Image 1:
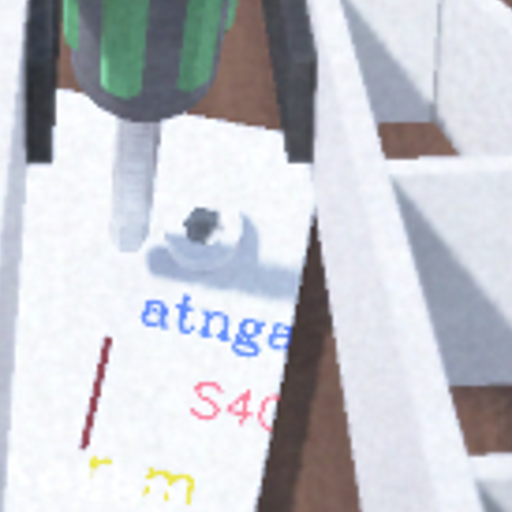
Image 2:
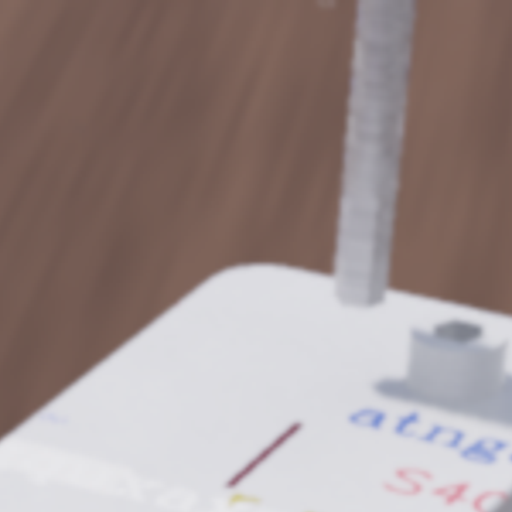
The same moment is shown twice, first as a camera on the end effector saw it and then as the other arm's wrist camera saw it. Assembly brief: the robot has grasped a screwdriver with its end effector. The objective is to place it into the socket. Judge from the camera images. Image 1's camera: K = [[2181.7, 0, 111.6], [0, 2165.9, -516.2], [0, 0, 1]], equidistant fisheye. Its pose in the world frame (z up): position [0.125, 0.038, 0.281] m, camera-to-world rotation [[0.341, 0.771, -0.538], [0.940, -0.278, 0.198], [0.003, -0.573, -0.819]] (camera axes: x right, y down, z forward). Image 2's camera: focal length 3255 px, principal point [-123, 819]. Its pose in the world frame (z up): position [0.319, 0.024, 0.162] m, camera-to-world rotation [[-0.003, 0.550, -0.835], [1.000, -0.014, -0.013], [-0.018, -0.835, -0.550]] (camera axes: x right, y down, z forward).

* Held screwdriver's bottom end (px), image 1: [128, 235]
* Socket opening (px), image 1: [203, 226]
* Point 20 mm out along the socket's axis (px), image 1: [212, 175]
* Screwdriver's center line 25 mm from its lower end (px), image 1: [135, 161]
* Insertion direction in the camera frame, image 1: [0.00, 0.57, 0.82]
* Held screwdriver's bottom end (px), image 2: [358, 300]
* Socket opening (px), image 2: [459, 330]
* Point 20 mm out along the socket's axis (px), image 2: [479, 103]
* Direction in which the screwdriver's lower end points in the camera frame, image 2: [-0.01, 0.85, 0.52]
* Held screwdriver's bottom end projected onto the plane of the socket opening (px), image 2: [357, 326]
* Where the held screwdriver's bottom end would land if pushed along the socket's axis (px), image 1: [128, 241]
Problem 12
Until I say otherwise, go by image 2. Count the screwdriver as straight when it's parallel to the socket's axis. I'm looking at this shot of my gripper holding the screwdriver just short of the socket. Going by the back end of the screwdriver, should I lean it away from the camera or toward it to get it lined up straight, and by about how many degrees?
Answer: Toward the camera, 2.1°
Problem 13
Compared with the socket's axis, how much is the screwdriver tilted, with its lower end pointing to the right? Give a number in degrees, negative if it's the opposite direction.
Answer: -1.4
